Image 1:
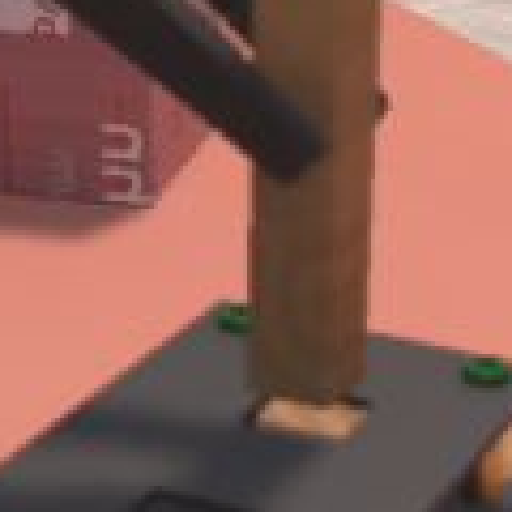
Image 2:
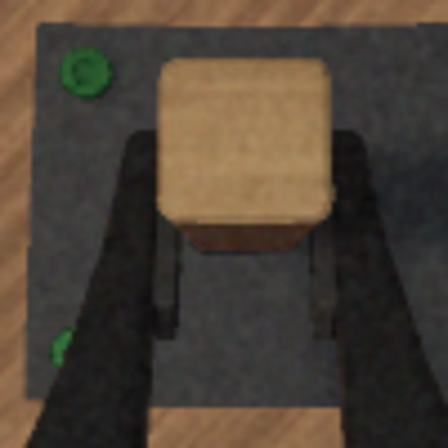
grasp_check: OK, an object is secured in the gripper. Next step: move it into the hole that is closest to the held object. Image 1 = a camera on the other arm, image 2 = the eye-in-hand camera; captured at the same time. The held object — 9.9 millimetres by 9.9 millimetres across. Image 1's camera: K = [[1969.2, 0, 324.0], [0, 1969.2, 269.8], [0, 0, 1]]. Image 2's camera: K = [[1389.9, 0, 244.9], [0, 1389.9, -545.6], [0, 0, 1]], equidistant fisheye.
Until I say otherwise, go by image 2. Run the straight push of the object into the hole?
Yes. It's lined up and straight, so push it straight in.
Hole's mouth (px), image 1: [307, 411]
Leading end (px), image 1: [305, 384]
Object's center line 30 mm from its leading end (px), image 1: [314, 107]
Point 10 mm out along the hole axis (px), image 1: [309, 323]
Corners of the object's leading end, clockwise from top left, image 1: [246, 392], [285, 359], [363, 377], [326, 411]
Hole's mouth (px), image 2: [245, 202]
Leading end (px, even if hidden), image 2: [245, 204]
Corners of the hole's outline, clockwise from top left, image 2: [190, 149], [300, 149], [301, 255], [189, 255]
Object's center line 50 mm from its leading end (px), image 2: [245, 158]
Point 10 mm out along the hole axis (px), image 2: [245, 197]
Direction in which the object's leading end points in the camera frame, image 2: [0.00, 0.57, 0.82]
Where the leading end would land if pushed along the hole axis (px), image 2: [245, 205]
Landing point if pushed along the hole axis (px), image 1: [305, 410]
